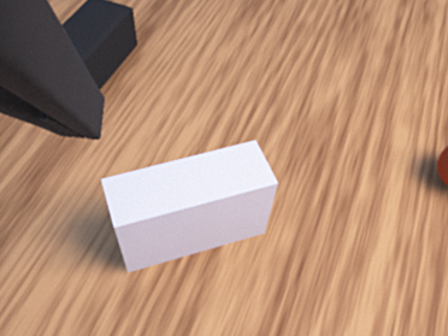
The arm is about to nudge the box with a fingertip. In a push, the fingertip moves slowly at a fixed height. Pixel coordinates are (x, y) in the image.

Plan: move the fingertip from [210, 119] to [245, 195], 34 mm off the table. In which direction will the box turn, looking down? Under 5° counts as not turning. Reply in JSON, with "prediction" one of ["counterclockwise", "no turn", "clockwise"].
{"prediction": "clockwise"}
